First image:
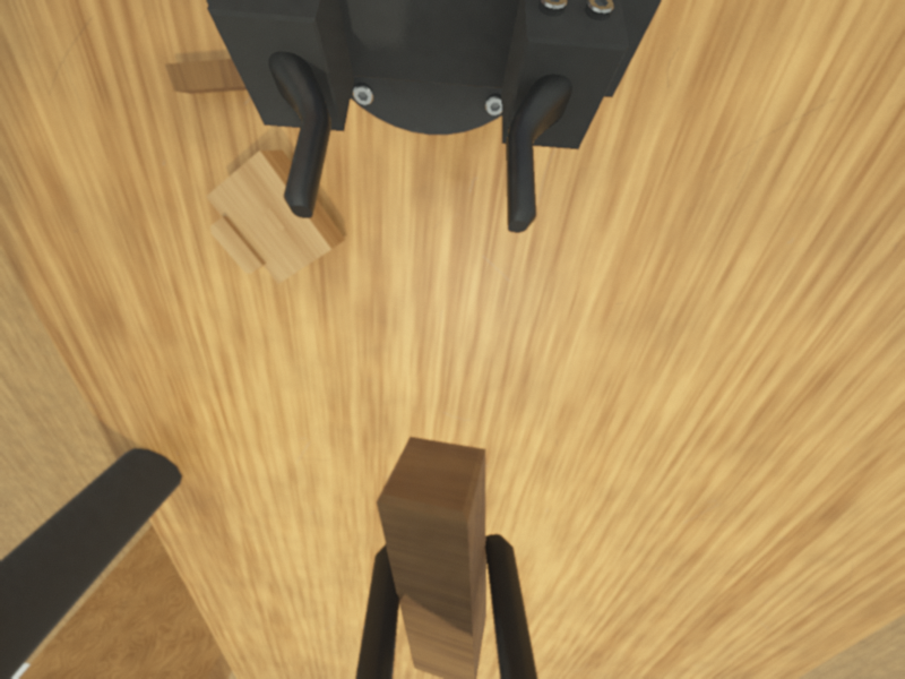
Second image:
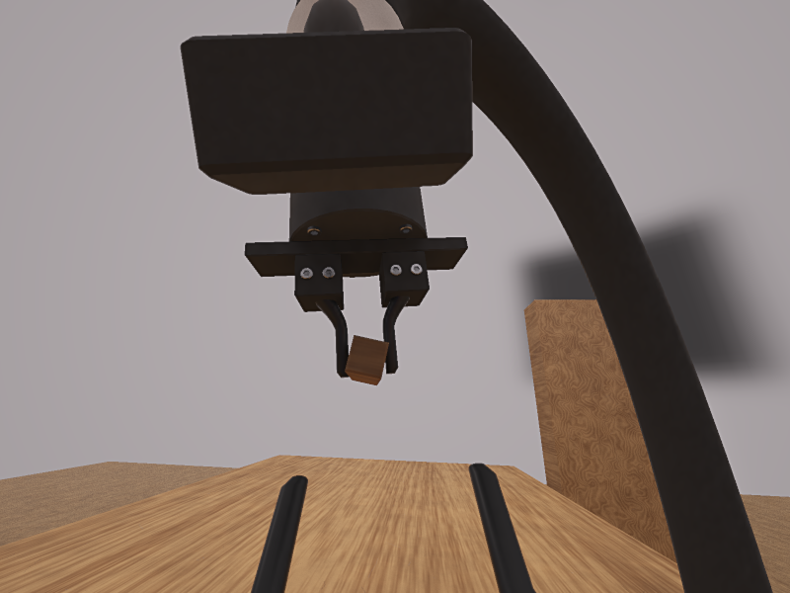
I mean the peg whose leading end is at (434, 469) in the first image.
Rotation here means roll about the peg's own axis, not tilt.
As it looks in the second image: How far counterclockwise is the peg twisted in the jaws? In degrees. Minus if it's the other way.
-17

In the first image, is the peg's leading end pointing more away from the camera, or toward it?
toward

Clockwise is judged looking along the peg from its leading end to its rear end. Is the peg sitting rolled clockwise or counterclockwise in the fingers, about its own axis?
clockwise
